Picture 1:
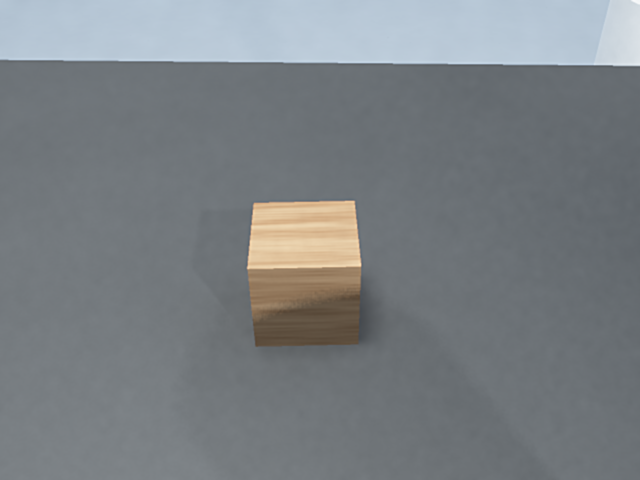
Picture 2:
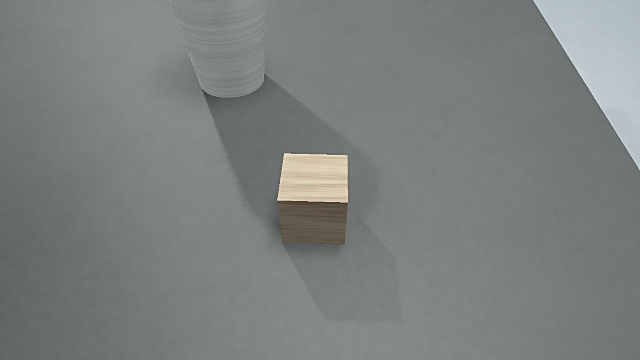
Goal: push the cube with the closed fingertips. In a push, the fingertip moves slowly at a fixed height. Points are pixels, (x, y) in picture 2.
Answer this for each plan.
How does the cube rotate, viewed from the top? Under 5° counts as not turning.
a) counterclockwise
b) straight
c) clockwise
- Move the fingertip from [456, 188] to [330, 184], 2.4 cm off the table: b
